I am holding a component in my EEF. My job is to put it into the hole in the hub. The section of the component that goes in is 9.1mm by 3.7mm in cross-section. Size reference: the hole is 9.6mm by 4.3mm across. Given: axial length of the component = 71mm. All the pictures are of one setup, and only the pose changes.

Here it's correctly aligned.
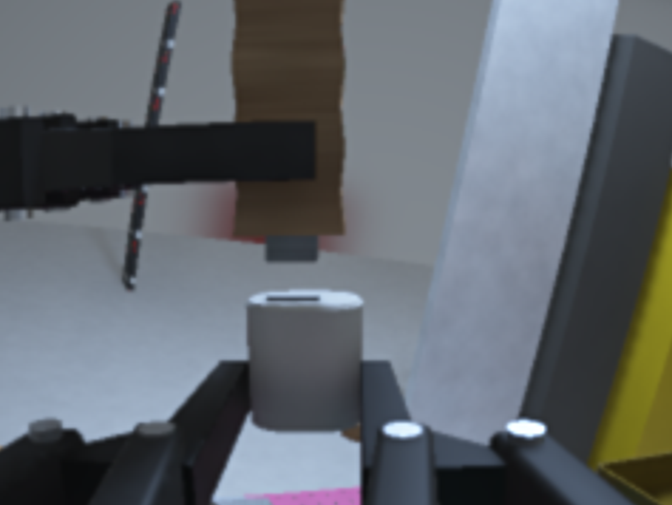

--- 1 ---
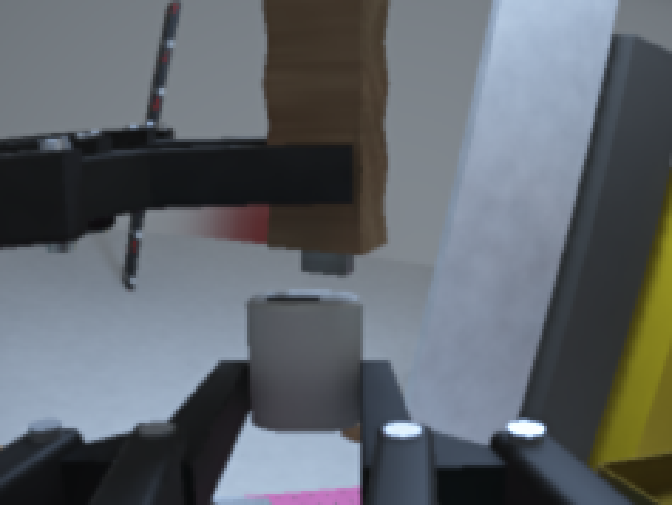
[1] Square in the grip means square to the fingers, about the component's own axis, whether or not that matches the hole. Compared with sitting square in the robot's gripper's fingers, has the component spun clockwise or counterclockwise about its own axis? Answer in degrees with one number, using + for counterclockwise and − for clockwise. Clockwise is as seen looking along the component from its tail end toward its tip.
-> -23

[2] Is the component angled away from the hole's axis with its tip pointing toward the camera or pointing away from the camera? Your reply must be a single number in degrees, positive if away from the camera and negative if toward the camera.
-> 5

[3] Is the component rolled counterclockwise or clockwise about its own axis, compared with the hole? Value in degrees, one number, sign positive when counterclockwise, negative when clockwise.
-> -23
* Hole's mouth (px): (292, 298)
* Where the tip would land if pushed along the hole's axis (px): (328, 292)

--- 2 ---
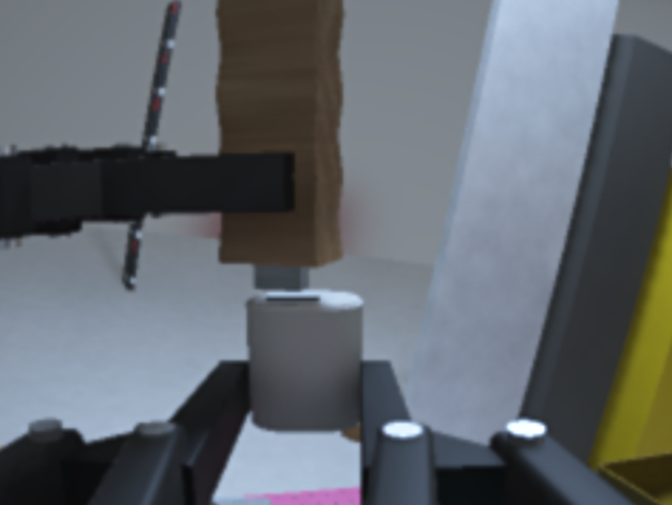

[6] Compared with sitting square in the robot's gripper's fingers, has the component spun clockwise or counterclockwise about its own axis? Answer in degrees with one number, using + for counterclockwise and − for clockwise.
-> -6

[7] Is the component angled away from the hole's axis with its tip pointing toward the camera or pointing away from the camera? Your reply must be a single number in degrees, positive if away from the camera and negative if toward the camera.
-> 0

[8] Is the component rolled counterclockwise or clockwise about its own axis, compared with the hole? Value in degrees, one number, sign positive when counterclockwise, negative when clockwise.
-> -19
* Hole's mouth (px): (292, 298)
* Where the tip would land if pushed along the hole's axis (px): (281, 298)

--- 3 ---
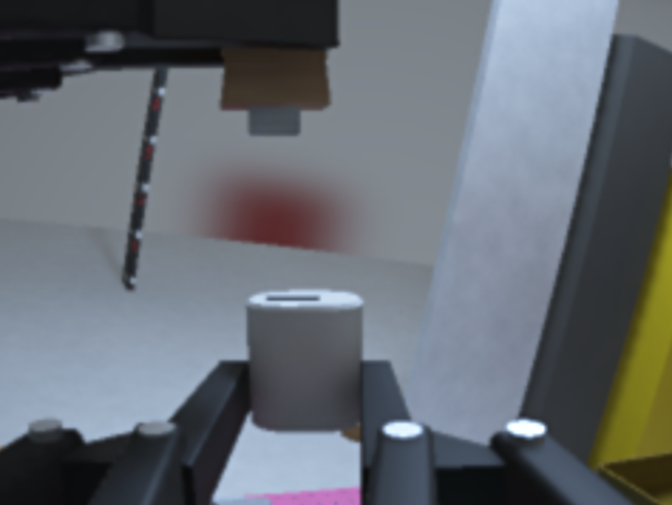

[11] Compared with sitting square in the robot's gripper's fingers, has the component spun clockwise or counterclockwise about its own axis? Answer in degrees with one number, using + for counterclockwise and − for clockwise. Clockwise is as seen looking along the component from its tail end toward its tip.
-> -24

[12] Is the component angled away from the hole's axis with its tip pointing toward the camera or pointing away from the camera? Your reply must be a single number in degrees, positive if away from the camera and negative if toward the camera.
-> -2

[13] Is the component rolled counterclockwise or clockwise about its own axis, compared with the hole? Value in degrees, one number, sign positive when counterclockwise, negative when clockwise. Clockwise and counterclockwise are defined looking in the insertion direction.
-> 10
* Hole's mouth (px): (292, 298)
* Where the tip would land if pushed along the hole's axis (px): (276, 295)

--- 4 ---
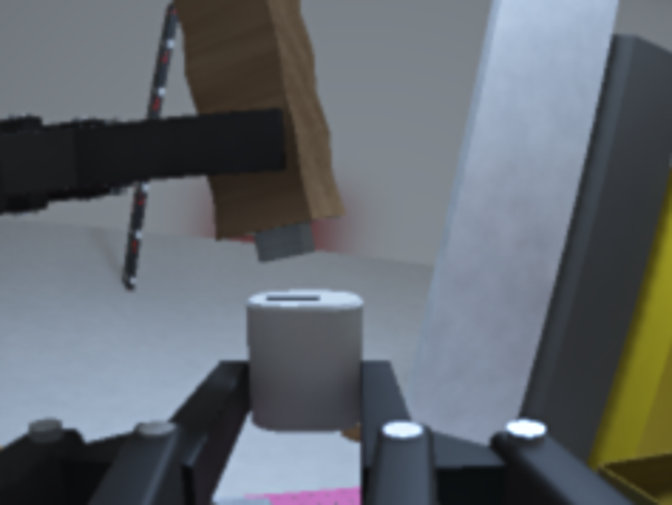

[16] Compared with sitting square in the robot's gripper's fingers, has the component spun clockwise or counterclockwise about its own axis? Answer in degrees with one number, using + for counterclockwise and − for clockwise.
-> -20

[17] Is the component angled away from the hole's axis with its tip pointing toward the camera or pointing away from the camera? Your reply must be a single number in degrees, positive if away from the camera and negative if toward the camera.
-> -7

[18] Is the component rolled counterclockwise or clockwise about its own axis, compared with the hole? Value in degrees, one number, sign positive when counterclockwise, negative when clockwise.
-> -24
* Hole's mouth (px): (292, 298)
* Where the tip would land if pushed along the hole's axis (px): (288, 304)

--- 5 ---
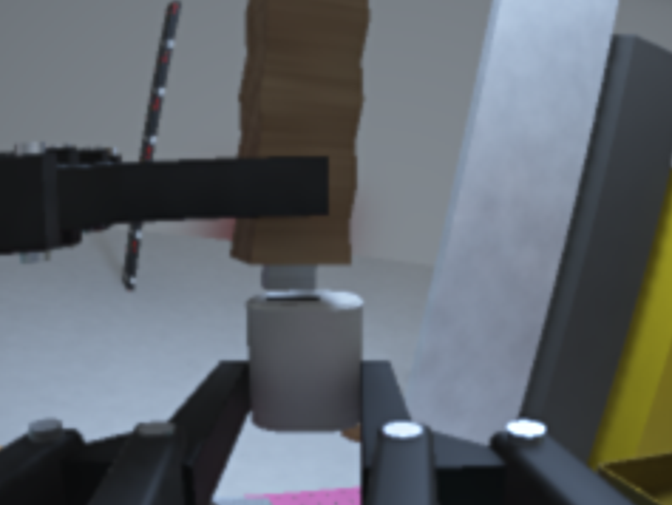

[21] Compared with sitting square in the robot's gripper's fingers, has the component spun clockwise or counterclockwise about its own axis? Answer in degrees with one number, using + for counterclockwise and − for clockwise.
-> 19

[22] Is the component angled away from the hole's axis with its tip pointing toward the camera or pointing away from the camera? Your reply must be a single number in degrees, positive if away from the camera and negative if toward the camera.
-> -1

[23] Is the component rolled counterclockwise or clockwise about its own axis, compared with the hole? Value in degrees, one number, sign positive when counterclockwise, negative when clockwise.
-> 27
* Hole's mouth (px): (292, 298)
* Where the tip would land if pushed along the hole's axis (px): (288, 296)

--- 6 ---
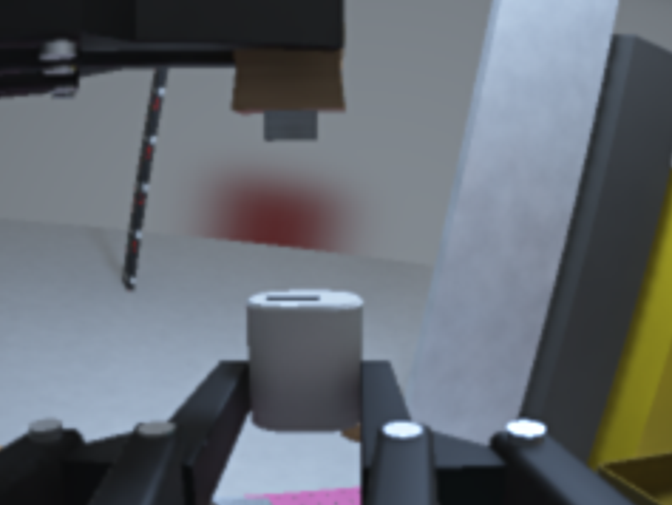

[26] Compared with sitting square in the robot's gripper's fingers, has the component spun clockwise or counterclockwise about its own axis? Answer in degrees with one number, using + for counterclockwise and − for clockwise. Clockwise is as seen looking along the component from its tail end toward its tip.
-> -22

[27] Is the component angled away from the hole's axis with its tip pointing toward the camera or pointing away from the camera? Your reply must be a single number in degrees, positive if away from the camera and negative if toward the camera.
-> 0

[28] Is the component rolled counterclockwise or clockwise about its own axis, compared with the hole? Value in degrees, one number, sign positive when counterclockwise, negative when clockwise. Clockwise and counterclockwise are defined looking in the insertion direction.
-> 0
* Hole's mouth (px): (292, 298)
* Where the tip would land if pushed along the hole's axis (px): (293, 298)

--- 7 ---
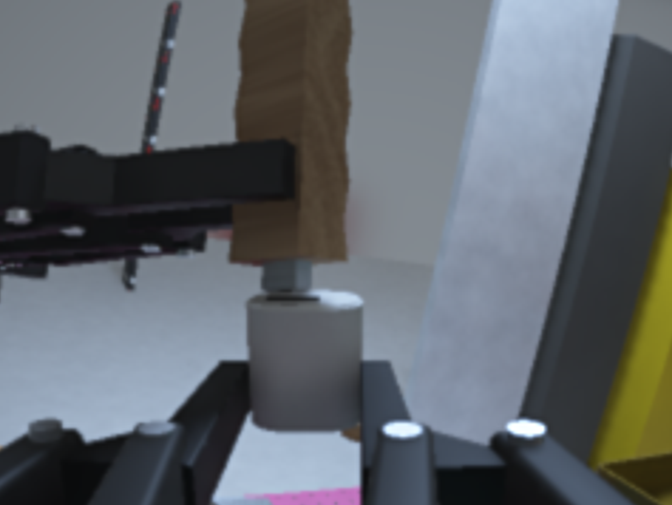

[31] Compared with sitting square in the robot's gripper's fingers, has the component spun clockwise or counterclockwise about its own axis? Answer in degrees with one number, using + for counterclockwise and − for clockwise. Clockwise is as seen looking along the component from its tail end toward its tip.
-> -23

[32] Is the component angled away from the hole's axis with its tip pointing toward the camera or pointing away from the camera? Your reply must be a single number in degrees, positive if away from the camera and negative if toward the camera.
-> -15

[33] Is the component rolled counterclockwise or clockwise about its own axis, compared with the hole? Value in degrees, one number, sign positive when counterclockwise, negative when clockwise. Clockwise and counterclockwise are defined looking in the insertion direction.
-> -41
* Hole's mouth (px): (292, 298)
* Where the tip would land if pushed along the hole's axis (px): (286, 297)
